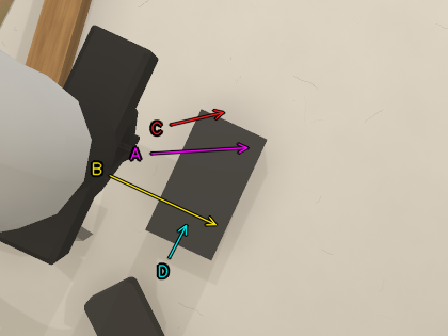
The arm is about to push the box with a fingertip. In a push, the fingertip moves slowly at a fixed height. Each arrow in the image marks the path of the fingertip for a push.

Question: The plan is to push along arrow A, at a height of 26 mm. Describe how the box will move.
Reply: It slides, and turns clockwise by about 40° (seen from above).
